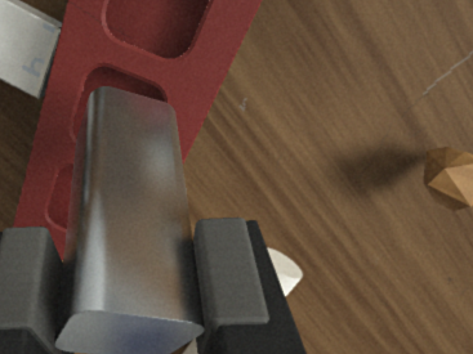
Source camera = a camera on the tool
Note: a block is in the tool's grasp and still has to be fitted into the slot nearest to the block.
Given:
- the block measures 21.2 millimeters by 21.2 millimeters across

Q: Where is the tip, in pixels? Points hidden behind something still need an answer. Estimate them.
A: [123, 129]
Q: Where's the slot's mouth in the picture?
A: [116, 117]
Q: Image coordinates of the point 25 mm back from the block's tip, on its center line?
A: [124, 209]
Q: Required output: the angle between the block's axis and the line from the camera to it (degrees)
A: 40
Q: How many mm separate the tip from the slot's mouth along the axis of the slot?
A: Can't tell exactly from nearly end-on: about 17 to 29 mm. A look from the side would help.
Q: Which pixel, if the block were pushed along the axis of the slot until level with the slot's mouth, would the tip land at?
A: [131, 112]
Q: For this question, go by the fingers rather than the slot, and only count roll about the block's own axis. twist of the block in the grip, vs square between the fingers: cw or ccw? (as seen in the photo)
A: cw
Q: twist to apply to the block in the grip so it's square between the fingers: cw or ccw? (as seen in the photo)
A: ccw
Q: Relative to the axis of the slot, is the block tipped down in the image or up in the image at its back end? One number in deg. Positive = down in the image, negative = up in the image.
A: 26
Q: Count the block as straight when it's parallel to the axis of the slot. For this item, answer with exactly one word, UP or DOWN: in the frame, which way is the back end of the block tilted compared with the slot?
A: DOWN
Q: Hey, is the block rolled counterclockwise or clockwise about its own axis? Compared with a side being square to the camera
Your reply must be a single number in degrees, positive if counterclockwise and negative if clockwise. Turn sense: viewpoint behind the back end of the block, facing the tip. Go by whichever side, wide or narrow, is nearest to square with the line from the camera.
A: -19
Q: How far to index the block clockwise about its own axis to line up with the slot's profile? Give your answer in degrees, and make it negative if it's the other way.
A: 0
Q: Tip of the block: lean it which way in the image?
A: Right
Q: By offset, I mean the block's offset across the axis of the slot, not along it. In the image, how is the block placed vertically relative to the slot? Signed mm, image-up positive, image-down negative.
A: +1 mm
